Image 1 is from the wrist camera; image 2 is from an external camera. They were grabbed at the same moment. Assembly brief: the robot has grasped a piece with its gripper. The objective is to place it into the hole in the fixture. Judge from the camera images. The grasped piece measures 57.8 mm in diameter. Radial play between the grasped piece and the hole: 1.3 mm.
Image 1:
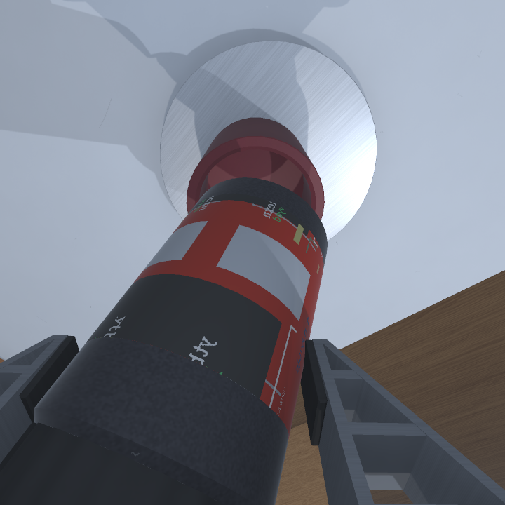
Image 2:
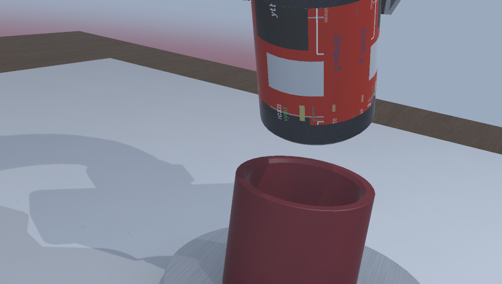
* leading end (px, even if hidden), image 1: [259, 236]
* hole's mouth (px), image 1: [255, 208]
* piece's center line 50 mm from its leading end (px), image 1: [212, 336]
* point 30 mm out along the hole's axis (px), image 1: [255, 235]
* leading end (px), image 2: [316, 113]
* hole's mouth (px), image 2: [305, 179]
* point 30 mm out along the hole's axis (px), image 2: [314, 125]
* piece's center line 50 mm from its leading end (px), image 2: [315, 23]
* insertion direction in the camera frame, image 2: [-0.12, 0.94, 0.31]
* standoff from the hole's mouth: 35.6 mm
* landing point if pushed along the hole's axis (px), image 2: [306, 178]
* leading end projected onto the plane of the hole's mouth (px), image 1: [258, 204]
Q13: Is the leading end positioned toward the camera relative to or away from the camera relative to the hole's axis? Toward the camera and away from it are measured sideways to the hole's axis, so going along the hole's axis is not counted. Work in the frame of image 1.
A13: toward
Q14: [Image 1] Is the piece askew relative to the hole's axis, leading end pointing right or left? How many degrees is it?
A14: right, 17 deg
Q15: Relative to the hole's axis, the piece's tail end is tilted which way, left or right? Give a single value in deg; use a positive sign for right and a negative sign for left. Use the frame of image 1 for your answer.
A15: -17
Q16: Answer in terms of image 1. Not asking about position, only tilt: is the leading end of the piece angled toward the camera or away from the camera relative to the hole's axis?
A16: toward
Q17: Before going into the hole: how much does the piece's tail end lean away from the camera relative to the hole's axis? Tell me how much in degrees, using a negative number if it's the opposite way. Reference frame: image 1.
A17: +13
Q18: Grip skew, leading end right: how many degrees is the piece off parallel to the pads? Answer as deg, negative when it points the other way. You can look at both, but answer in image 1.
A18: +17
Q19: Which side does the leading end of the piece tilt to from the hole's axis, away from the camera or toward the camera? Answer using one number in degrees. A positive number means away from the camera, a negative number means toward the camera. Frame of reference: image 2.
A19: +20
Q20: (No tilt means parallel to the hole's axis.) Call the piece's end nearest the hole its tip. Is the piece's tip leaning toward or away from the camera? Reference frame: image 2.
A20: It's leaning away from the camera.
